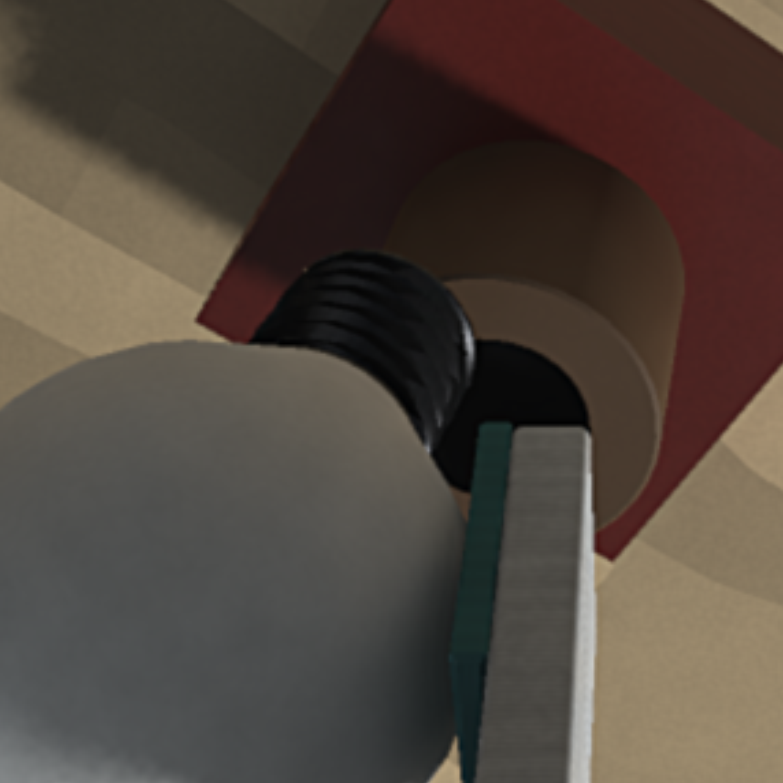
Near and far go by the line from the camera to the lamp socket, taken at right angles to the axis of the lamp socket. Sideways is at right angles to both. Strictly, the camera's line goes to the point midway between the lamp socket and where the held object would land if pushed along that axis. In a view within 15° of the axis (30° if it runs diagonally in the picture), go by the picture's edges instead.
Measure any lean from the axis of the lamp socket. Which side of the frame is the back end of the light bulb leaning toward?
Left

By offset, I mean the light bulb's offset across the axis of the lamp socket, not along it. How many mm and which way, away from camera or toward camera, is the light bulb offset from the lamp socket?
9.4 mm toward the camera.

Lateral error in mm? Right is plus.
-11.6 mm
